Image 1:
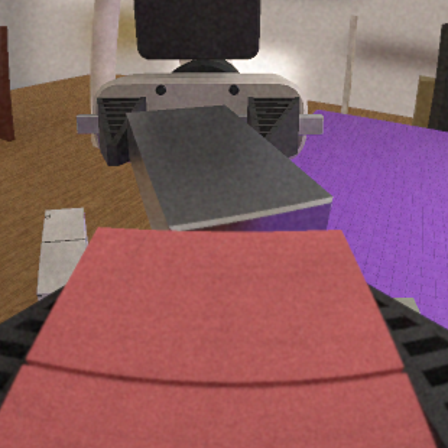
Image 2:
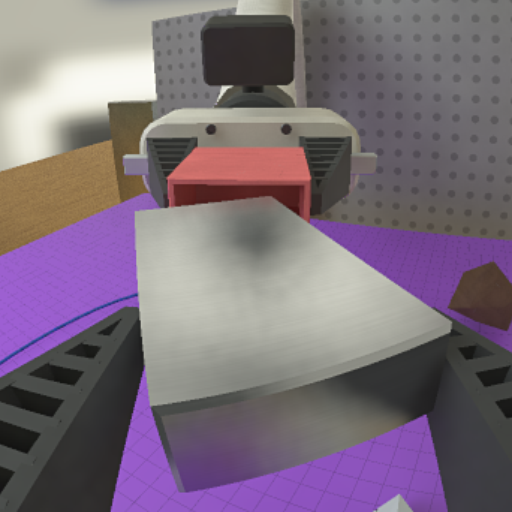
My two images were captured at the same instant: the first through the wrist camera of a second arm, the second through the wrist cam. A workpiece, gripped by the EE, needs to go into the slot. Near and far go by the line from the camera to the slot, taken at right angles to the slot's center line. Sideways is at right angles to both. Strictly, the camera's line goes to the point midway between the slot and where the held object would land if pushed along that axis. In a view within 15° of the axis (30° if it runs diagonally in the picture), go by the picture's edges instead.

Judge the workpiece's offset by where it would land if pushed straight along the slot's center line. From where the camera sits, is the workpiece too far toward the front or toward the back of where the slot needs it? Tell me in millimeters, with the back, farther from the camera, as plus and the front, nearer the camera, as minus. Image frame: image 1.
+1.0 mm
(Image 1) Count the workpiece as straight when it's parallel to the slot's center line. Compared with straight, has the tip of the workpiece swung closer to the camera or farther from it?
farther
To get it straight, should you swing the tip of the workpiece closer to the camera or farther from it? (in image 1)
closer
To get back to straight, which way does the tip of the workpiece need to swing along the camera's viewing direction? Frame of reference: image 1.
Toward the camera
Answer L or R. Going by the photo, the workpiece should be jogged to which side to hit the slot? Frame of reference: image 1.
L
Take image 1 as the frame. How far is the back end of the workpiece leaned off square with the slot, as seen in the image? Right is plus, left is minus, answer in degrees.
-20°
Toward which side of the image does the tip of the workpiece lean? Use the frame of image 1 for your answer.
Right
